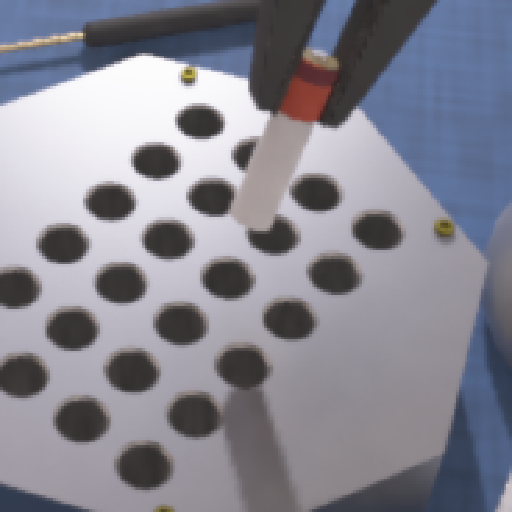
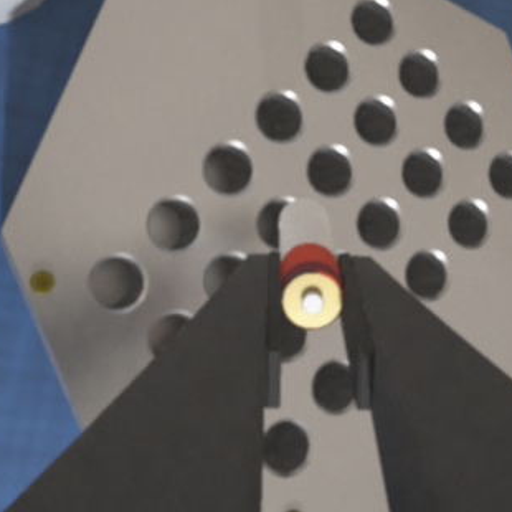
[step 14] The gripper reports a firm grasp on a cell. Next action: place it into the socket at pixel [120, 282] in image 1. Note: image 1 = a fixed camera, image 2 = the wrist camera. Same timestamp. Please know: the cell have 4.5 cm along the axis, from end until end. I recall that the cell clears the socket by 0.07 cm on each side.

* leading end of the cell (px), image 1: [249, 220]
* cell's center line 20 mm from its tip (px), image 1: [280, 148]
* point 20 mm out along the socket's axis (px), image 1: [125, 231]
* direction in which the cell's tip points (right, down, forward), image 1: [-0.28, 0.85, 0.45]
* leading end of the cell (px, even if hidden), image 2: [303, 220]
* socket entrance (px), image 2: [380, 223]
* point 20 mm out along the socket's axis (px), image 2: [420, 219]
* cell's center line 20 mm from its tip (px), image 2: [307, 251]
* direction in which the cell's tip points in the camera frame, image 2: [0.00, -0.25, 0.97]
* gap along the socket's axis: 21.7 mm
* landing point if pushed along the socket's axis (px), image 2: [270, 225]
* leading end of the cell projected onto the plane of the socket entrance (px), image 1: [240, 276]
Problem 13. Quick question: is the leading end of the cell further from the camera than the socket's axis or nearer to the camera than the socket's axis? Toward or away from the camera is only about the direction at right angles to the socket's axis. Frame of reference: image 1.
further
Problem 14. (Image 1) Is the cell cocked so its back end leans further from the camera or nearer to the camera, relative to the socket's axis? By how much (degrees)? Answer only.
further, 25°
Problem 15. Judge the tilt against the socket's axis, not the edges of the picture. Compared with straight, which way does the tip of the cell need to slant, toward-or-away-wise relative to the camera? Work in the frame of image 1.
Away from the camera
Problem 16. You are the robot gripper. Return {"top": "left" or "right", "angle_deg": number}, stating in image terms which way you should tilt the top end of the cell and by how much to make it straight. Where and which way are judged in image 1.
{"top": "left", "angle_deg": 14}
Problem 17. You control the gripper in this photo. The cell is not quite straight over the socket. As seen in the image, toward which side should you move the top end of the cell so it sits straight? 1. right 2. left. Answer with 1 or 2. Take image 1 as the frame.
2
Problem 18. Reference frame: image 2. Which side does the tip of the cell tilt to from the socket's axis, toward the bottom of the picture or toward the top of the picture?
up
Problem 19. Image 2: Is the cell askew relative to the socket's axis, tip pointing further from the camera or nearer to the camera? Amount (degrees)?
further, 22°
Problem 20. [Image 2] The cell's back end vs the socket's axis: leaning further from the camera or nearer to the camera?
nearer
